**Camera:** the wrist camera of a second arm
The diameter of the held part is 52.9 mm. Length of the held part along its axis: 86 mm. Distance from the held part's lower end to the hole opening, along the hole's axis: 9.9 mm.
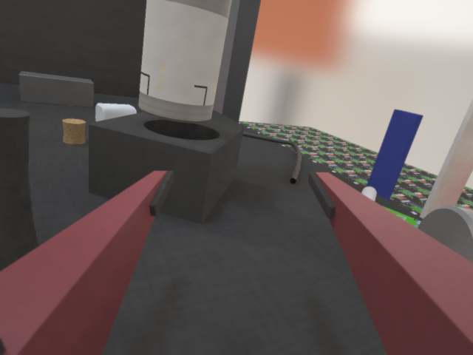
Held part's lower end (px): [175, 113]
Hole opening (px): [182, 129]
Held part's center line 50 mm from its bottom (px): [184, 41]
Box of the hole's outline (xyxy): [143, 119, 219, 140]
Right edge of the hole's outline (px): [219, 134]
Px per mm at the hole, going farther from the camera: 0.3
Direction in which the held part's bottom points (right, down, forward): [-0.20, 0.91, 0.37]
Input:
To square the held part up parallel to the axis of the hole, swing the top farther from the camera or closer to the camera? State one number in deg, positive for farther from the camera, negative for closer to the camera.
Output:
2
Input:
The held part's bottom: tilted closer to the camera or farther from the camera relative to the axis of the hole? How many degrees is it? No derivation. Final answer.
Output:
Farther, 2°
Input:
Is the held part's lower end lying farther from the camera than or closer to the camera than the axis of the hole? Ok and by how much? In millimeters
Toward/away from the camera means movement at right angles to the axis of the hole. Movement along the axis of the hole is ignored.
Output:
Can't tell exactly from this view: somewhere between 1.0 mm farther and 15.0 mm farther. I'd look again from closer, or from another side.
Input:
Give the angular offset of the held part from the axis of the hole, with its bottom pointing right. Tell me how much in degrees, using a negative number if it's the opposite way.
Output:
-1
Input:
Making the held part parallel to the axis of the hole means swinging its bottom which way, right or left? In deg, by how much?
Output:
Right, 1°
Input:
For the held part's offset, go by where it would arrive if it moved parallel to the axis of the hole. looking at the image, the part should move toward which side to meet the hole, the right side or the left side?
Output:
the right side
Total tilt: 2°
